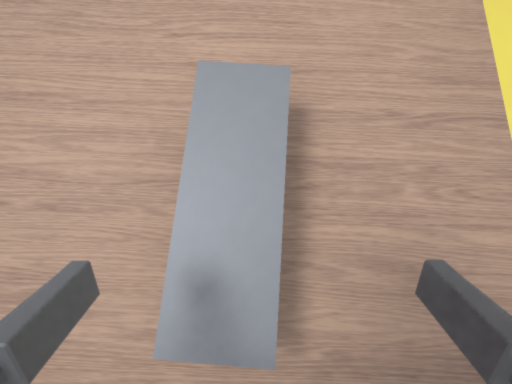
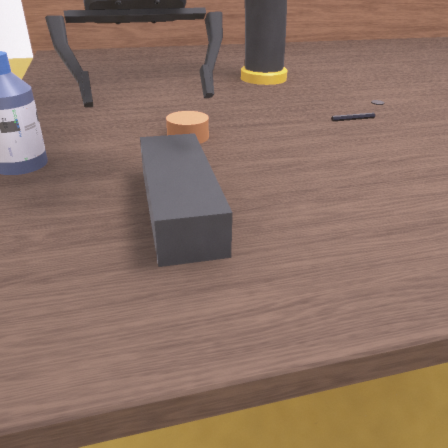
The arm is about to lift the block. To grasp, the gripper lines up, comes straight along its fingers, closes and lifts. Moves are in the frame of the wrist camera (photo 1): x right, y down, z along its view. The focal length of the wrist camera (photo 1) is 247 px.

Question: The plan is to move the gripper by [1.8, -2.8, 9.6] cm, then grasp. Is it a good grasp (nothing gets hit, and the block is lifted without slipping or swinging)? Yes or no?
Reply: No

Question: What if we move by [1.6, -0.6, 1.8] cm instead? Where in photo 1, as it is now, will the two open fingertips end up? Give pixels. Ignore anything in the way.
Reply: [167, 246] and [430, 245]

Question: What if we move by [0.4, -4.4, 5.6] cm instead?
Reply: [170, 160] and [357, 159]
